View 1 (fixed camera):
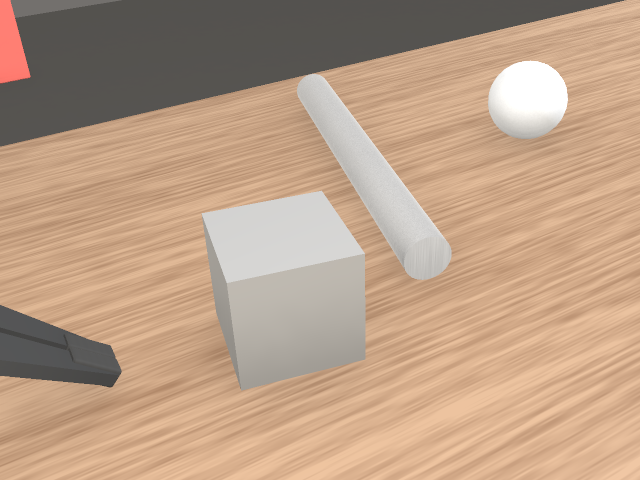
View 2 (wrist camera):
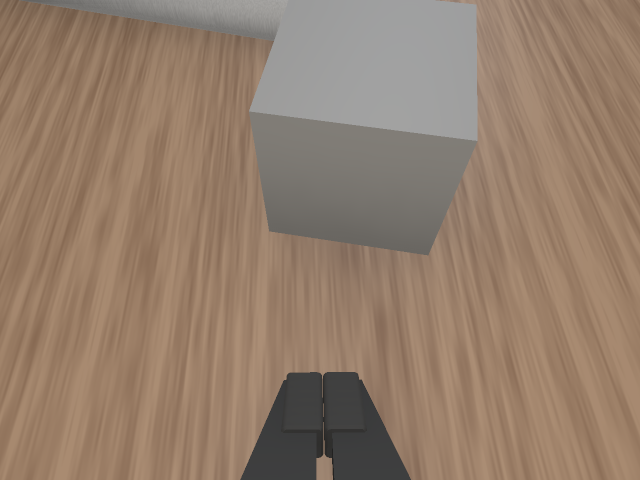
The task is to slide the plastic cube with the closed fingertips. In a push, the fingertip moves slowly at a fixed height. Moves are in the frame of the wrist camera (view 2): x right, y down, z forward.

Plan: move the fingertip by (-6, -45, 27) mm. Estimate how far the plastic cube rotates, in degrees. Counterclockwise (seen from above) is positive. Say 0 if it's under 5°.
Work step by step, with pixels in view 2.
The push goes from (322, 385) to (300, 199).
In view 2, it goes mostly up.
The center of mass is at (364, 127). Projected to the push's height, it's at (358, 171).
The push's line passes left of the center of mass.
Pushing up, left of the center of mass, turns it clockwise.
Answer: -14
